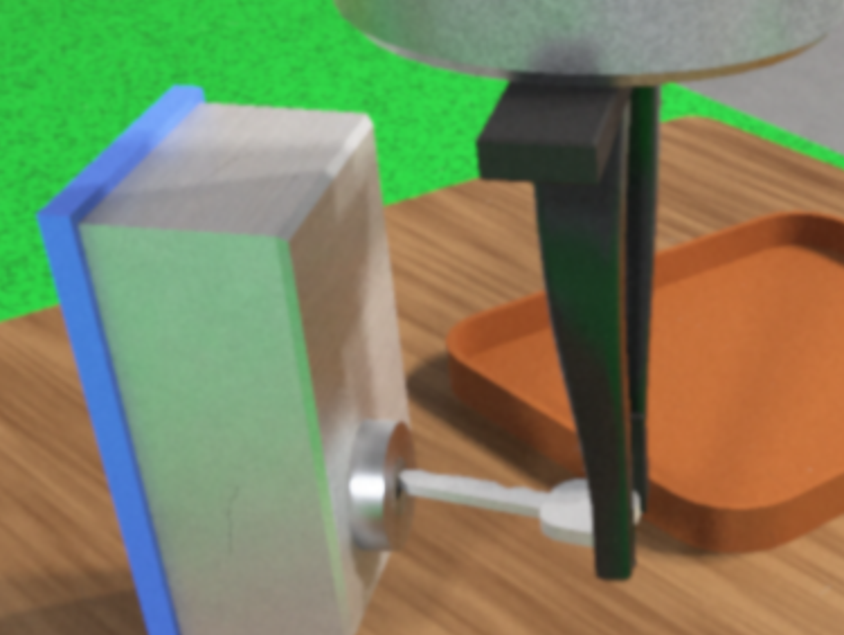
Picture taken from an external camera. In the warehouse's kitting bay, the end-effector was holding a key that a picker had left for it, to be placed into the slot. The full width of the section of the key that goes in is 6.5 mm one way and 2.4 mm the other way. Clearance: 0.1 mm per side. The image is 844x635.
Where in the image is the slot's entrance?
(399, 487)
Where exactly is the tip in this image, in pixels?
(401, 478)
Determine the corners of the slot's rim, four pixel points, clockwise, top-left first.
(403, 472), (404, 483), (396, 501), (395, 490)
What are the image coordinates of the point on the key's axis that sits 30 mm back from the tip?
(539, 503)
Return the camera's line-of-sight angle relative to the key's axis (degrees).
65°
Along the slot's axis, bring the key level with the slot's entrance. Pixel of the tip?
(398, 478)
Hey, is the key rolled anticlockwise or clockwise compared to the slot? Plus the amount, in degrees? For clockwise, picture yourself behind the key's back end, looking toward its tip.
Unclear from this view: probably between 6° clockwise and 27° anticlockwise. A closer look or another angle would help.
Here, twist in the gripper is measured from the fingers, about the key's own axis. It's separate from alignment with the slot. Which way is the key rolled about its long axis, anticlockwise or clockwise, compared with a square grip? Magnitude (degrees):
Unclear from this view: probably between 24° clockwise and 9° anticlockwise. A closer look or another angle would help.
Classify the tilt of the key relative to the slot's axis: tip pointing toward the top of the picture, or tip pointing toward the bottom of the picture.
Up
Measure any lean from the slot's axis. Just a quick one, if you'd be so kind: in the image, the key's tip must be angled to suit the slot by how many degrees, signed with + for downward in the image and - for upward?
+7°
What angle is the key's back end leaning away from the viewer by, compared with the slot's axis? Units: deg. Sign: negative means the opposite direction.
-11
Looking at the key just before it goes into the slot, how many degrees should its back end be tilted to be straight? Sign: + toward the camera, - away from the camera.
-11°
